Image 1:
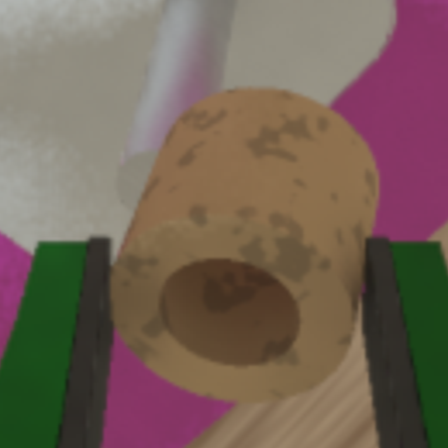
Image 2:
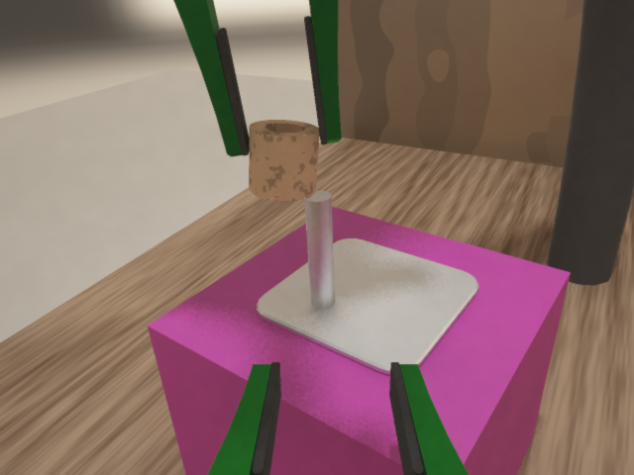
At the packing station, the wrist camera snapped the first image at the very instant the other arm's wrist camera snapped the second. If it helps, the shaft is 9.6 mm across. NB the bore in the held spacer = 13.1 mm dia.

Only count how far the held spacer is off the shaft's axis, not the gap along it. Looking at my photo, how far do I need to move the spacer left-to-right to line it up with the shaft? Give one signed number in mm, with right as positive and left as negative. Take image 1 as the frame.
-11.1 mm

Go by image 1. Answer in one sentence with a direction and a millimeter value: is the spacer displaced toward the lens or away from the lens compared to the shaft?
It is displaced 7.1 mm toward the lens.

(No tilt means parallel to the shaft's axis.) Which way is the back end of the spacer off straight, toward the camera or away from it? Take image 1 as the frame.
Away from the camera, by 5°.

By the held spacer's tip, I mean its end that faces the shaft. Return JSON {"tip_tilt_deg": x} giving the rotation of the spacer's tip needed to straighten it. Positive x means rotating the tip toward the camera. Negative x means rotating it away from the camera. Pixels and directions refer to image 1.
{"tip_tilt_deg": -5}

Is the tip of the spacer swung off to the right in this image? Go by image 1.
Yes.

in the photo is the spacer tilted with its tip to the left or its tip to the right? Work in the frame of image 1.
right
